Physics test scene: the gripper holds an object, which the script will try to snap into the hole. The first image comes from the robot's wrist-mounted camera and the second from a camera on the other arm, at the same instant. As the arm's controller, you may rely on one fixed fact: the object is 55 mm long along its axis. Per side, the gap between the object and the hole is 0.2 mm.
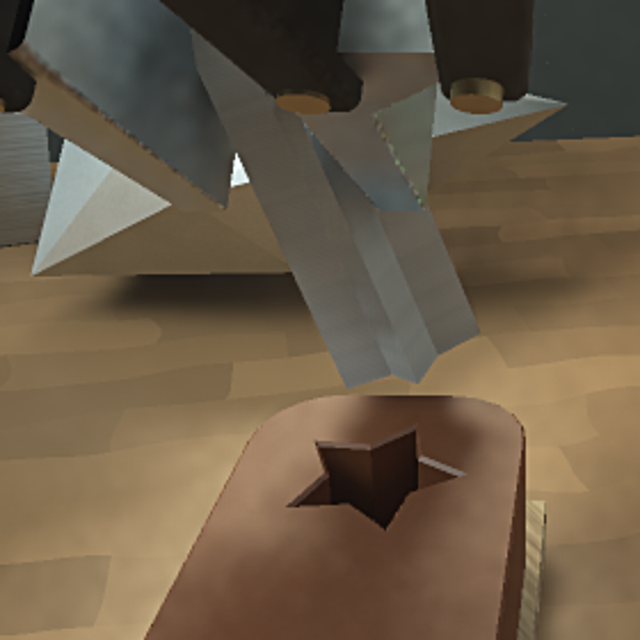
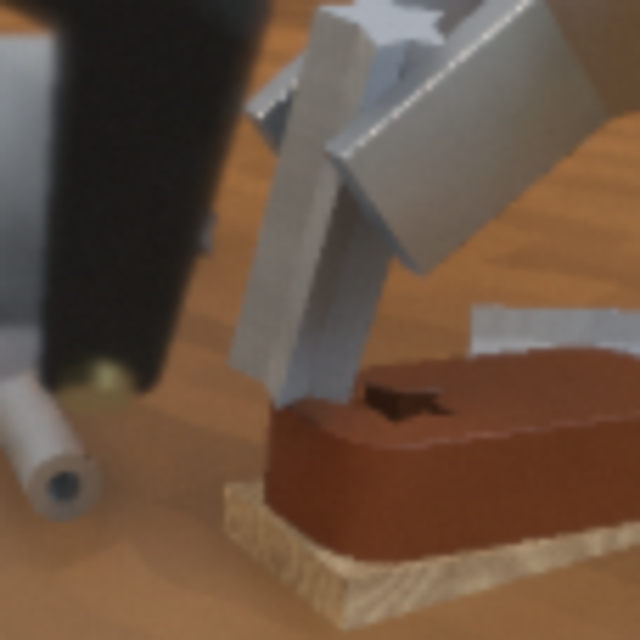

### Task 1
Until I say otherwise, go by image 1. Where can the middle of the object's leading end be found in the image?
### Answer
(413, 350)
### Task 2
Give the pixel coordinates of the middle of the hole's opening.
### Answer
(375, 473)
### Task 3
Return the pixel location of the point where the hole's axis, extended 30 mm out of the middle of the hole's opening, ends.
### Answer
(363, 242)
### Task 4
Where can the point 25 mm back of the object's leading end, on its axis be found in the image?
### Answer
(340, 184)
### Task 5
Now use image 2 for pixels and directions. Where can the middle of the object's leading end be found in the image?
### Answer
(291, 373)
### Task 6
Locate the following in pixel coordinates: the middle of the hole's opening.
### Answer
(399, 401)
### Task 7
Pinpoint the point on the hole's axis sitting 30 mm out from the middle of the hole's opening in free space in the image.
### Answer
(417, 205)
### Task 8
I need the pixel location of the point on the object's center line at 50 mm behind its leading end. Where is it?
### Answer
(380, 57)
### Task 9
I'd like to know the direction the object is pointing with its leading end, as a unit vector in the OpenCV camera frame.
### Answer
[-0.19, 0.78, 0.59]
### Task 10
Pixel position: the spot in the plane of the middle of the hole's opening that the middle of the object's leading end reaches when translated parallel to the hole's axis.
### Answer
(288, 411)
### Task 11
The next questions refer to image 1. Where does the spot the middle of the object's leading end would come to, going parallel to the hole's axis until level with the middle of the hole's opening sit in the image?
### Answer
(414, 388)
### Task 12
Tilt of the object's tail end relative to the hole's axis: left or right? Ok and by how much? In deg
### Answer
Left, 18.9°
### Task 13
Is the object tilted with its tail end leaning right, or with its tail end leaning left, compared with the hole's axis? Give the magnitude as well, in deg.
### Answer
Left, 18.9°
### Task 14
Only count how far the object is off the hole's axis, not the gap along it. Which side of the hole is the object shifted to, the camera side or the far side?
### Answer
The far side, 17.6 mm.
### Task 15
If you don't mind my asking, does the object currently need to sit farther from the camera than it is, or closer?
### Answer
closer
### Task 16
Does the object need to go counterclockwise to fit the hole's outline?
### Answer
Yes
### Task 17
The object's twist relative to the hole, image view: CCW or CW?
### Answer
CW
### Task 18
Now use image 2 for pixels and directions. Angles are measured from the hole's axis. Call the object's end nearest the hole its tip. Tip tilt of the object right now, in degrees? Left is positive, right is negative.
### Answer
+10.4°
